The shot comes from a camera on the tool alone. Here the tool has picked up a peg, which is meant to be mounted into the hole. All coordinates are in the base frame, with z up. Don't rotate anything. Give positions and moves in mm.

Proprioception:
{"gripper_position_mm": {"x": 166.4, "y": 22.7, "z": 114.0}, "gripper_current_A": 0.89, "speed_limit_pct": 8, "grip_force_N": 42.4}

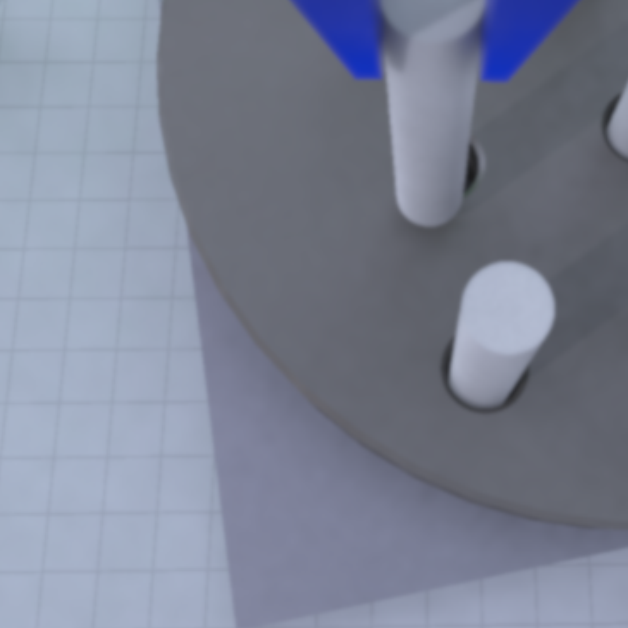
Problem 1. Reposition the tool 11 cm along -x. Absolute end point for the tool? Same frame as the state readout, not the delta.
{"x": 56.4, "y": 22.7, "z": 114.0}
